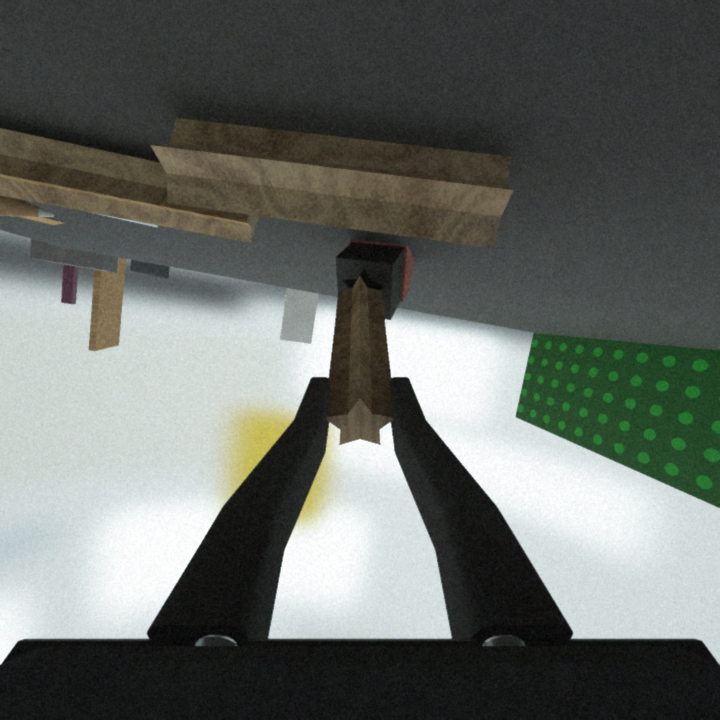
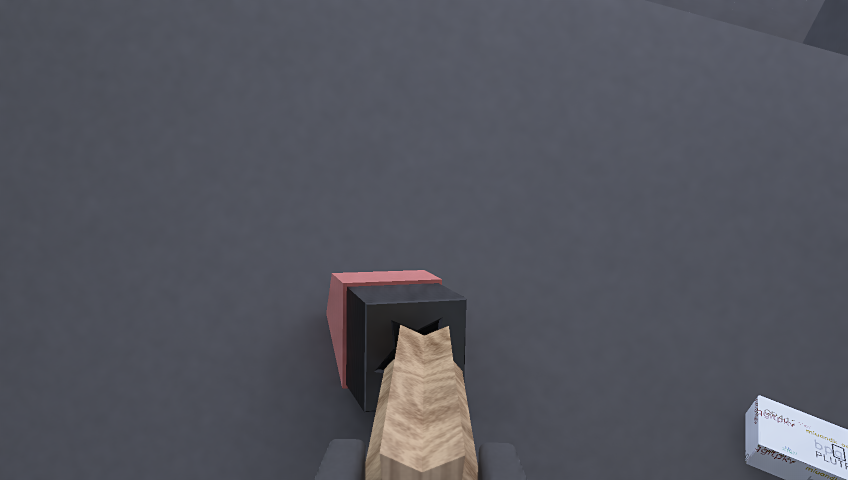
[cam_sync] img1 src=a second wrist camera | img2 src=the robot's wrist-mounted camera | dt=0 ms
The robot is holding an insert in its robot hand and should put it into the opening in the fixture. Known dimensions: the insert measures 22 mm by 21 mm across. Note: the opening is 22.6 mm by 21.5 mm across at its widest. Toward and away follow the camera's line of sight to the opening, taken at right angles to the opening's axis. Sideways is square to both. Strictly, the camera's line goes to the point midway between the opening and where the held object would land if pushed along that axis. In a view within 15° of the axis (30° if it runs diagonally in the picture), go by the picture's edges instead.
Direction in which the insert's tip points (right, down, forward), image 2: [0.00, -0.11, 0.99]
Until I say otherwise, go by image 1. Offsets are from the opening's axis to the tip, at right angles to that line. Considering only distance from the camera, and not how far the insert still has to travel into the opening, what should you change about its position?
Move it closer to the camera
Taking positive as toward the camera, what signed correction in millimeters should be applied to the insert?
+0.9 mm
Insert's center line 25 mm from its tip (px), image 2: (423, 385)
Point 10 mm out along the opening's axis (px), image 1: (358, 298)
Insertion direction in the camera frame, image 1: [0.31, -0.57, 0.76]
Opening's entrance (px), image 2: (416, 354)
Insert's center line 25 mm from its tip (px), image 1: (359, 321)
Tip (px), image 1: (359, 297)
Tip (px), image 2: (423, 357)
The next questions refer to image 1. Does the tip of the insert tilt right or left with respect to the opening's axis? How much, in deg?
15.4 degrees left
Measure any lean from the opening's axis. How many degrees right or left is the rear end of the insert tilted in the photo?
15.4° right.
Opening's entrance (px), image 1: (363, 289)
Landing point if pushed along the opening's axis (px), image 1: (363, 291)
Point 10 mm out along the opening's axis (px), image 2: (427, 364)
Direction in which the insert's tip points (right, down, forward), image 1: [0.00, -0.60, 0.80]
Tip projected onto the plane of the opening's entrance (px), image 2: (416, 351)
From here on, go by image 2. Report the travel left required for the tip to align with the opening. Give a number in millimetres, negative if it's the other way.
0.1
